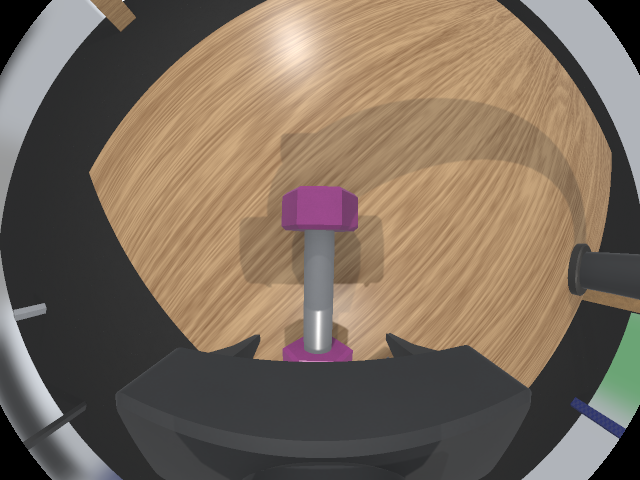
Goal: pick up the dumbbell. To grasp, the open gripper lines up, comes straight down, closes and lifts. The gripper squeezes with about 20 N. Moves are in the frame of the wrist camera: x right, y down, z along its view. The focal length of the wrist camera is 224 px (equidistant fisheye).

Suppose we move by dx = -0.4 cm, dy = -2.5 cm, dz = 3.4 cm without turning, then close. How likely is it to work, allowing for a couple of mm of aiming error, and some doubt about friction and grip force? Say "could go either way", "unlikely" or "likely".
could go either way
